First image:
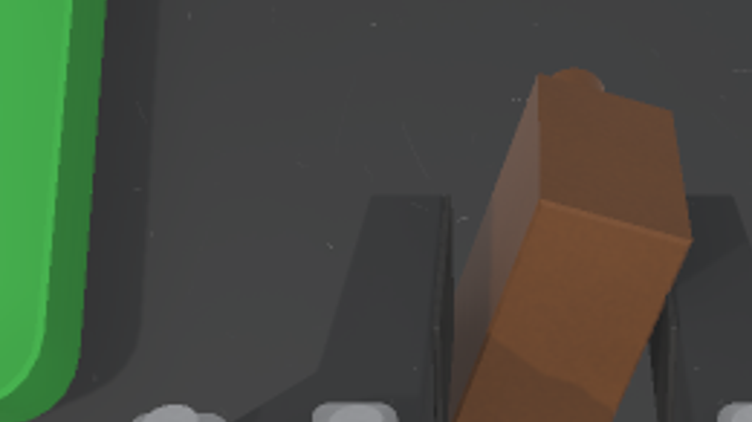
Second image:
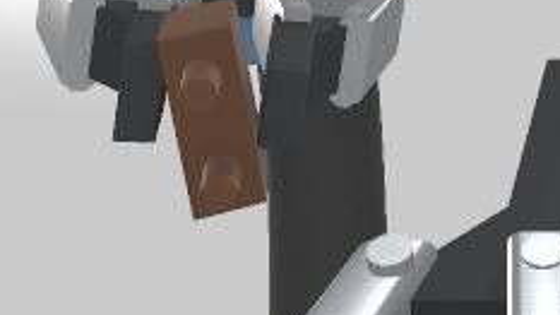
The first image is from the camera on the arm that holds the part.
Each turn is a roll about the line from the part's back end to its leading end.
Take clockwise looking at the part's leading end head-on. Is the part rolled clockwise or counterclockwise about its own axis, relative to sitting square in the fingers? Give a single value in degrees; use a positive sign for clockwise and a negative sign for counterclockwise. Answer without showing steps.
-18.2
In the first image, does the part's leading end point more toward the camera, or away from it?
away
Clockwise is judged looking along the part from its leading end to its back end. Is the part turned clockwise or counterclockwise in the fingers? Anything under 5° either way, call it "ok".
counterclockwise
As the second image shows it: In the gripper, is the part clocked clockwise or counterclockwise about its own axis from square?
counterclockwise
